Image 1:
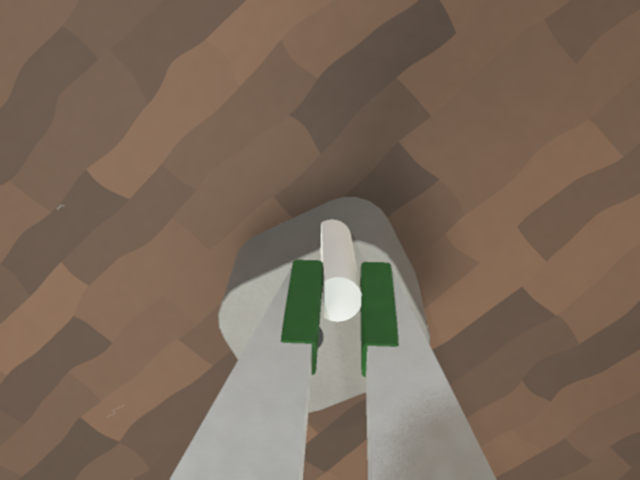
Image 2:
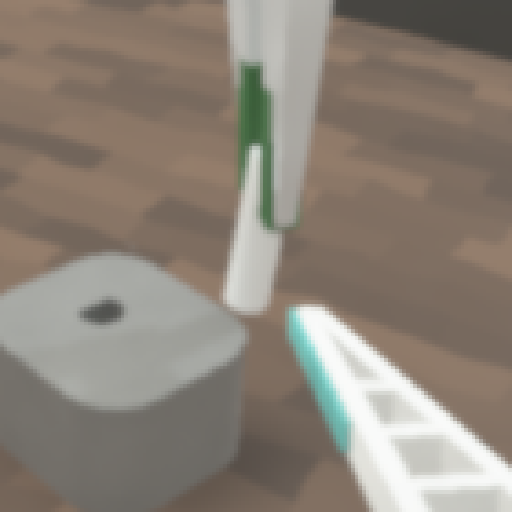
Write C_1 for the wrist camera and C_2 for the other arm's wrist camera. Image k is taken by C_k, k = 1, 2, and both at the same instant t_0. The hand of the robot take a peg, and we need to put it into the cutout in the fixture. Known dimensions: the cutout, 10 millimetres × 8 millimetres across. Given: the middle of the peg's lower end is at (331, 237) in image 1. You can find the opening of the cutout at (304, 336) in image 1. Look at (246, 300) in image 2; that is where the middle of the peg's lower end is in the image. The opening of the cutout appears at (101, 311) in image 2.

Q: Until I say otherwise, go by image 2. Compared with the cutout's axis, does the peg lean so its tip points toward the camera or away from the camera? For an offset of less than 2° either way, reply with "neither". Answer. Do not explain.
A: neither

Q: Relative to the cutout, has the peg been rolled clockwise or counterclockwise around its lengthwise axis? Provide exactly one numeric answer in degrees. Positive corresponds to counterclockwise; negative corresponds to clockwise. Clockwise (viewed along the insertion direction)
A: -28

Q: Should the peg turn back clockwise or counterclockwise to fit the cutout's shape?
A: counterclockwise

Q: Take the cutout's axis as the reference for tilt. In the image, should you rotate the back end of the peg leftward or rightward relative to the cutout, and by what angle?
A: Leftward, 6°

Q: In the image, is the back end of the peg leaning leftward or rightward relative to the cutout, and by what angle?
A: Rightward, 6°

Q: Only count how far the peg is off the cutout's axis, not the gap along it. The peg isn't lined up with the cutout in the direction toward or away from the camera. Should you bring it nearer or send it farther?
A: Nearer

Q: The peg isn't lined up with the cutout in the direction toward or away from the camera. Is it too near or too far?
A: Too far
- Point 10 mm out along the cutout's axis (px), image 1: (302, 358)
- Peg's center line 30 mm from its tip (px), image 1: (336, 287)
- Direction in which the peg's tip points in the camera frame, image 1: [-0.02, -0.33, 0.94]
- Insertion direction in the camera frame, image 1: [0.03, -0.42, 0.91]
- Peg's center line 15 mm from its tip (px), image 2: (257, 240)
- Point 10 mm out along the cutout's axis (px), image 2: (101, 271)
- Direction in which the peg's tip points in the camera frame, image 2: [-0.11, 0.81, 0.57]
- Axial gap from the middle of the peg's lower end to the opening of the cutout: 2.7 mm
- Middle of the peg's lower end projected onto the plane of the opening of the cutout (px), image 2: (245, 310)
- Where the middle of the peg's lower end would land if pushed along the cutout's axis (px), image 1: (331, 233)
